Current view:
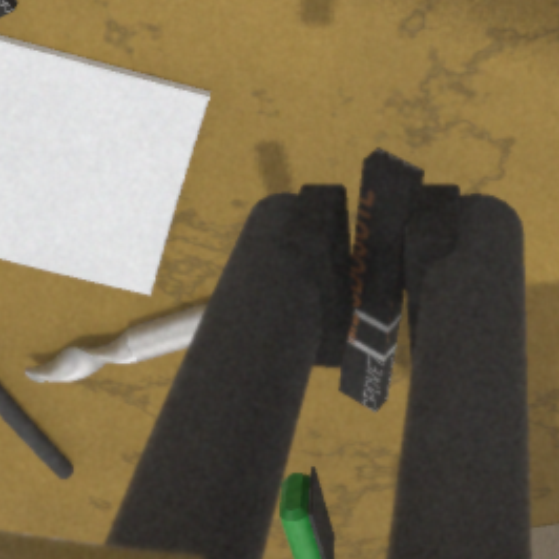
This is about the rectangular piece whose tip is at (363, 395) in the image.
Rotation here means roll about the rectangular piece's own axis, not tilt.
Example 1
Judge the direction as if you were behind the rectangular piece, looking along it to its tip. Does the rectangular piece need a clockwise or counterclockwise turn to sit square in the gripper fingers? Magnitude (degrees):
counterclockwise, 27.6 deg
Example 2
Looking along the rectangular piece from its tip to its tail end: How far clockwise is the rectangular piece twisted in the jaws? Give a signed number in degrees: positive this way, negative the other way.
-27.6
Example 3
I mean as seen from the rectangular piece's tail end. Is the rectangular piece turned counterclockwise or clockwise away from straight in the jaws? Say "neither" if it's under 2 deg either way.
clockwise
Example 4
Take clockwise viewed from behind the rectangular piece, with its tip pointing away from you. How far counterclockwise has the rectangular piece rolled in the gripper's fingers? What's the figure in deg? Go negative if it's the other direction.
-27.6
